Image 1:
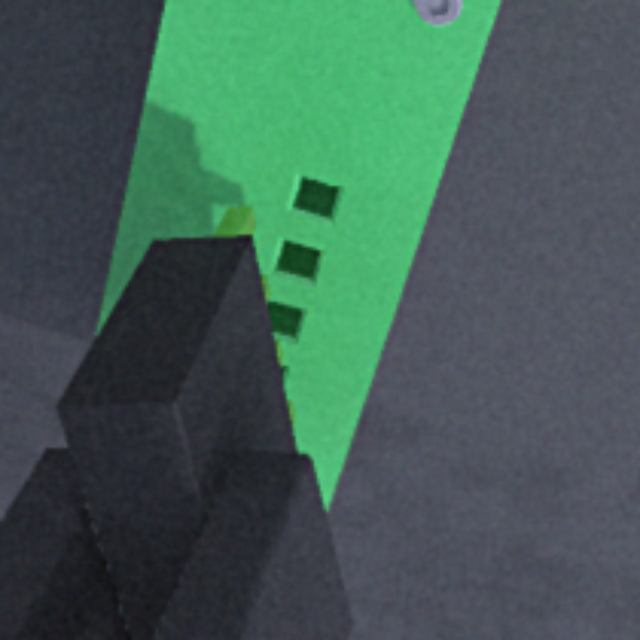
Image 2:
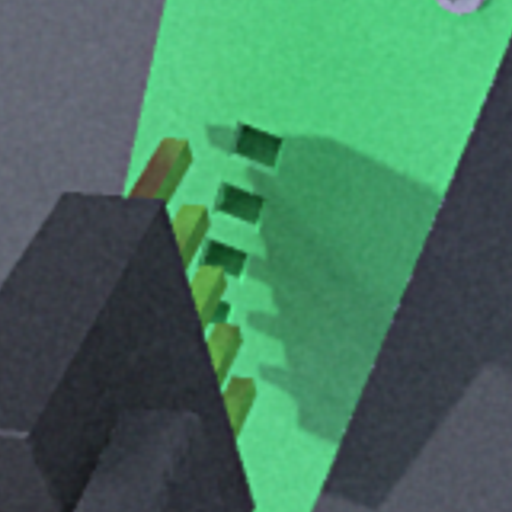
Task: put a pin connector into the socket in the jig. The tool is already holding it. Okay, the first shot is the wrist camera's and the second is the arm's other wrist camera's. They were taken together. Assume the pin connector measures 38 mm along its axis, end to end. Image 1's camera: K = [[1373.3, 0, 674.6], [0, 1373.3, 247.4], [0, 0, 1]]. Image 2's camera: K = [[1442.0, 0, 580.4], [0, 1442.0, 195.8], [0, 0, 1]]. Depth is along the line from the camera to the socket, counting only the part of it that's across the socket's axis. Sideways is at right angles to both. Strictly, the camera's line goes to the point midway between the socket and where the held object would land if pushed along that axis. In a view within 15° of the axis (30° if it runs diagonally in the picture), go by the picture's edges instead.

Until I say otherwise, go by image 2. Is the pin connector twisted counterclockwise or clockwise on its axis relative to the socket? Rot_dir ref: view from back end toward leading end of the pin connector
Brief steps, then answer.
Across its leading end, its midline runs from x=202, y=274 to x=225, y=276
Matched to the socket, that would run from x=202, y=270 to x=225, y=279
So it's rolled about 23° counterclockwise
Answer: counterclockwise
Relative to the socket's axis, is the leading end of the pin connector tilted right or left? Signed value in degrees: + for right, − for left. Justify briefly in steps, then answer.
Leading end at x=213, y=275
10 mm back along its center line: x=176, y=348
If it were straight, that would be at x=175, y=345
The difference has a component of 1.9 px right
At about 10.87 px/mm, that's 1.9 / 10.87 = 0.2 mm
Its back end leans asin(0.2 / 10) = 1° that way, so its leading end points left
Answer: -1
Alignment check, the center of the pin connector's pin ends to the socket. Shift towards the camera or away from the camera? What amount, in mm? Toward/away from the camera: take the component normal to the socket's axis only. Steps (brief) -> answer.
Image 2: leading end at x=213, y=275, socket at x=223, y=261
Image 1: leading end at x=270, y=349, socket at x=279, y=321
Let g be the gap along the axis, d the offset away from image 2's camera, and s the offset to the right in image 2
s ≈ -0.2 mm
In image 2 it looks 1.6 mm out along the axis: 0.73 g + 0.68 d = 1.6
In image 1 it looks 3.1 mm out along the axis: 0.6 g - 0.8 d - 0.08 s = 3.1
Solving: g = 3.4 mm, d = -1.3 mm
Answer: away, 1.3 mm
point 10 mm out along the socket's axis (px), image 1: x=259, y=377
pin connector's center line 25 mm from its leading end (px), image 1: x=211, y=505
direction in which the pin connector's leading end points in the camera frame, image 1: [-0.04, -0.50, 0.87]
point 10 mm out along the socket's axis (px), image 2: x=187, y=329
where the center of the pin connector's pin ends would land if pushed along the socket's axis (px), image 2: x=225, y=252
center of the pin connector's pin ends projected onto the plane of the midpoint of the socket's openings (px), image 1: x=277, y=330
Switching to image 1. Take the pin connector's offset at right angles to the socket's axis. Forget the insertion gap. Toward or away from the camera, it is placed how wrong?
Too far away from the camera
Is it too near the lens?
No
